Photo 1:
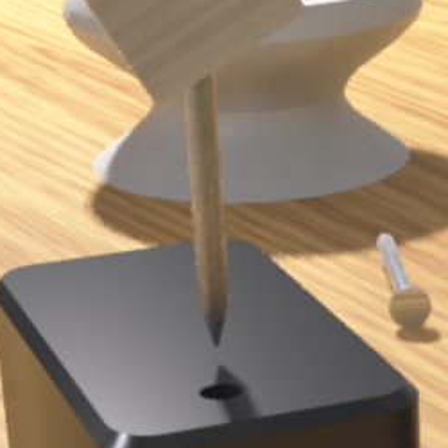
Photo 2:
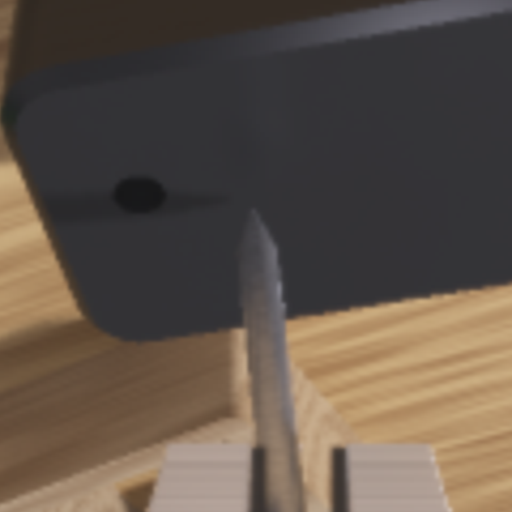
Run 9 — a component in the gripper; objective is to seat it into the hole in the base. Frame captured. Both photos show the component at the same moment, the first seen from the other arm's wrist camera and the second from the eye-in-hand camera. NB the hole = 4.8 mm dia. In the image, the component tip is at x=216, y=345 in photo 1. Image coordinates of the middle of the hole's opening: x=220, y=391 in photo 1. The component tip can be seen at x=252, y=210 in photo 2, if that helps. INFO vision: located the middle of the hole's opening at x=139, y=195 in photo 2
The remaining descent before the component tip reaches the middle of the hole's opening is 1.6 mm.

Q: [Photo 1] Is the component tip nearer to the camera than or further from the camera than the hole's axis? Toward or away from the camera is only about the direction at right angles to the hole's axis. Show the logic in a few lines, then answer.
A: Photo 1: tip at x=216, y=345, hole at x=220, y=391
Photo 2: tip at x=252, y=210, hole at x=139, y=195
Let g be the gap along the axis, d the offset away from photo 1's camera, and s the offset to the right in photo 1
s ≈ -0.1 mm
In photo 1 it looks 5.3 mm out along the axis: 0.93 g + 0.37 d = 5.3
In photo 2 it looks 10.3 mm across the axis (right is positive): 1.0 d + 0.01 s = 10.3
Solving: g = 1.6 mm, d = 10.3 mm
Answer: Further
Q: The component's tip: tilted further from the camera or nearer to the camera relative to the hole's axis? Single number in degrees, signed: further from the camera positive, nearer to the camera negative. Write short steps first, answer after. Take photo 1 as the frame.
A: If it were straight, the component would be seen about 70° from end-on
It's seen about 73° from end-on
Its back end leans 73 - 70 = 3° further from the camera, so its tip points nearer to the camera
Answer: -3
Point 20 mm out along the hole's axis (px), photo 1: x=209, y=217
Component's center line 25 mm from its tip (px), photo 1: x=202, y=129
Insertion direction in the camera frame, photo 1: [0.02, 0.91, 0.41]
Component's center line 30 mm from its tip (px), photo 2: x=281, y=485
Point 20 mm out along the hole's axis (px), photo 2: x=131, y=366
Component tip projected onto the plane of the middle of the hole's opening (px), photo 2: x=252, y=198
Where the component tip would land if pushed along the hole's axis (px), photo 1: x=217, y=358
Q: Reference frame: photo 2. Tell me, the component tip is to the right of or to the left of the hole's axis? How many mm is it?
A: Right, 10.3 mm
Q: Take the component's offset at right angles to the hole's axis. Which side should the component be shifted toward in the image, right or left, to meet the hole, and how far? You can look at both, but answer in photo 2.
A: Left, 10.3 mm
